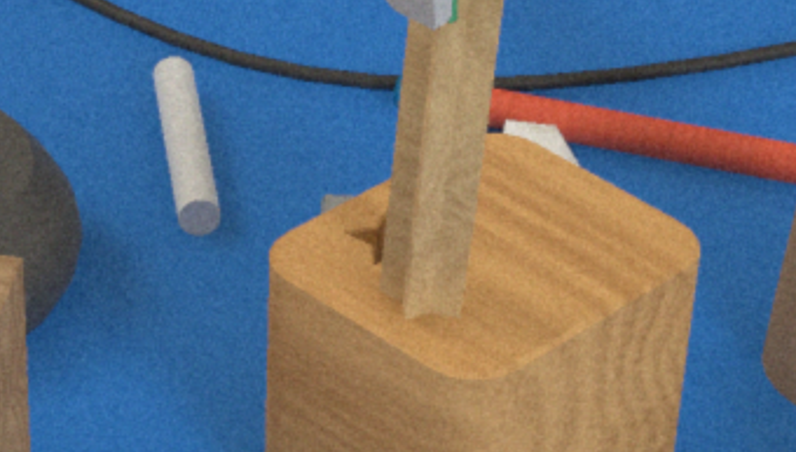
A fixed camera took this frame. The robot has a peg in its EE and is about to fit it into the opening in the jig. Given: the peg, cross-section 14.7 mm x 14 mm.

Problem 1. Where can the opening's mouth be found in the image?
[397, 238]
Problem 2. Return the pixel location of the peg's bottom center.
[425, 297]
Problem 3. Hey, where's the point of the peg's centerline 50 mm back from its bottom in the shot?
[458, 29]
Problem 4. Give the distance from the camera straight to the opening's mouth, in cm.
51.2 cm
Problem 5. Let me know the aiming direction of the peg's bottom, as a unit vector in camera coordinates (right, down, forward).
[-0.13, 0.79, 0.60]
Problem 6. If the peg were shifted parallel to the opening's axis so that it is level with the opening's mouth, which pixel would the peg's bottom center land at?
[425, 300]
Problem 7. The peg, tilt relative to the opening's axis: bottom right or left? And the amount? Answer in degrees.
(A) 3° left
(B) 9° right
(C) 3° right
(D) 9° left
A
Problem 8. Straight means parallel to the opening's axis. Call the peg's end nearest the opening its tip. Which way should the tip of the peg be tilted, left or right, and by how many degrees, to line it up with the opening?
Right, 3 degrees
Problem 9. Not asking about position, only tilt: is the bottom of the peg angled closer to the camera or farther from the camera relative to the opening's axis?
Closer
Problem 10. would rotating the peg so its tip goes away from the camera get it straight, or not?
yes
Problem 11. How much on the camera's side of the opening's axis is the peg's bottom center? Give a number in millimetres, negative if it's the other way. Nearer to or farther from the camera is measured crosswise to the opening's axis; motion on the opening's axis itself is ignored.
18
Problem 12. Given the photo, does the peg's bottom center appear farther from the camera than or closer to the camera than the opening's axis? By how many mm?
Closer, 18 mm
